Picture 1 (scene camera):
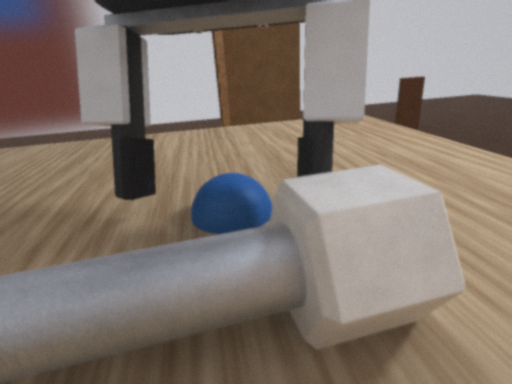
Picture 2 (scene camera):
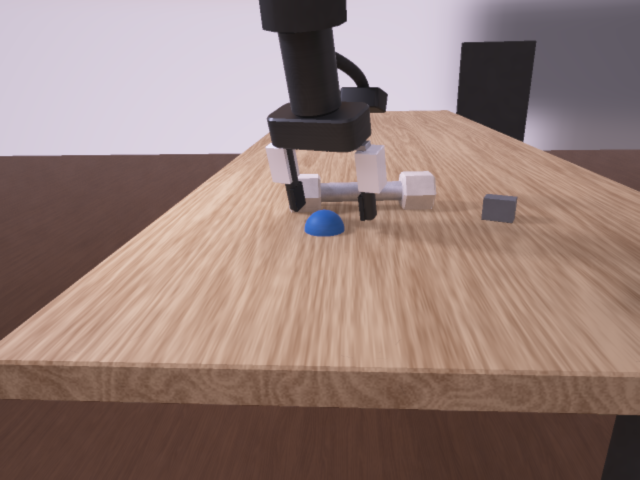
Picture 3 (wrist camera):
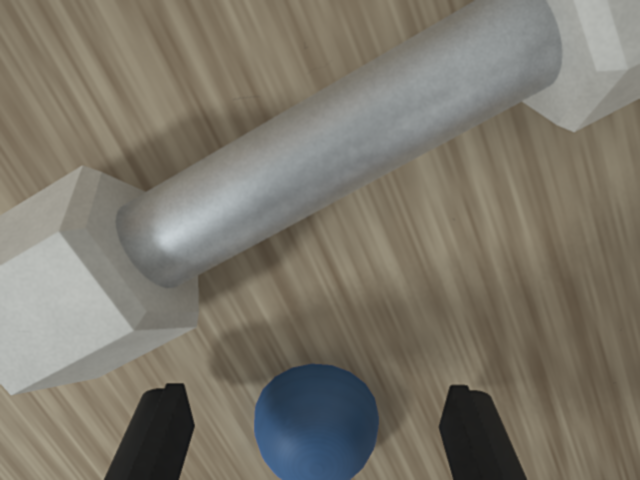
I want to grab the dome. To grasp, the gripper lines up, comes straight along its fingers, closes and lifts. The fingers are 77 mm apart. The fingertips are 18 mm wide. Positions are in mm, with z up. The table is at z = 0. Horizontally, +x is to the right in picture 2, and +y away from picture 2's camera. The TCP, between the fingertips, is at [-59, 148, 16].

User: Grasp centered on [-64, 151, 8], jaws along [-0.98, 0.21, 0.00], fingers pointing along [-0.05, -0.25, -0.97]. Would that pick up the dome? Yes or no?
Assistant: No
